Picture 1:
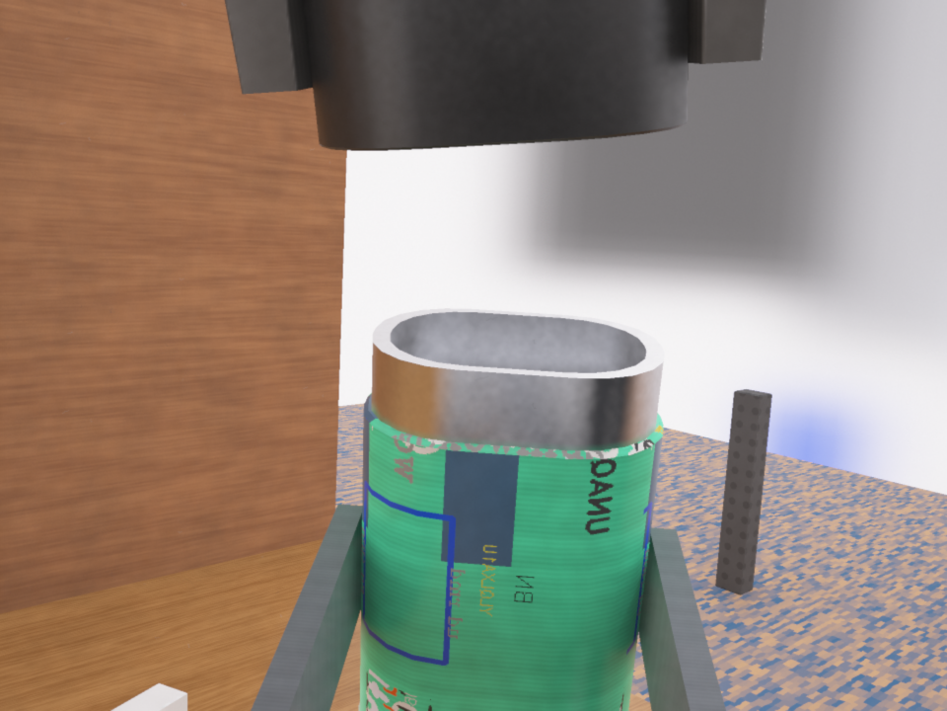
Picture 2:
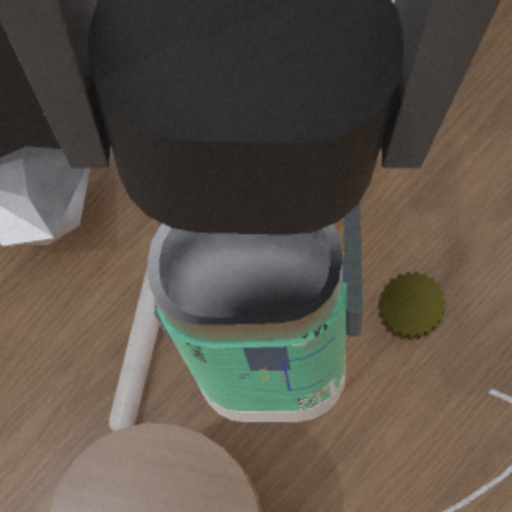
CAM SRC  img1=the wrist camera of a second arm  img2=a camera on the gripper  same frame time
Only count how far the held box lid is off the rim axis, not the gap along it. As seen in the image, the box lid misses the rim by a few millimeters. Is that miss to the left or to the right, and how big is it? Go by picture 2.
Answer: To the right, 4 mm
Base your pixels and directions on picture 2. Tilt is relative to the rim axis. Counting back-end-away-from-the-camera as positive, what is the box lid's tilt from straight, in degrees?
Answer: -2 degrees
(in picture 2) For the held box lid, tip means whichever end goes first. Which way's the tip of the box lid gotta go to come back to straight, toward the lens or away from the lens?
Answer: Toward
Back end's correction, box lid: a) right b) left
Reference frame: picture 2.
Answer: b
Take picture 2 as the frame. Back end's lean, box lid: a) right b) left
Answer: a
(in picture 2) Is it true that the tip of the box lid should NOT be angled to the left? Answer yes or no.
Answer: yes
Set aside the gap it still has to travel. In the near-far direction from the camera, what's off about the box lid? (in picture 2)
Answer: It's too far from the camera.
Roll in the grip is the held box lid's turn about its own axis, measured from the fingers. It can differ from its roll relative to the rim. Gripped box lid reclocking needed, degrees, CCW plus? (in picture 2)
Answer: +2°
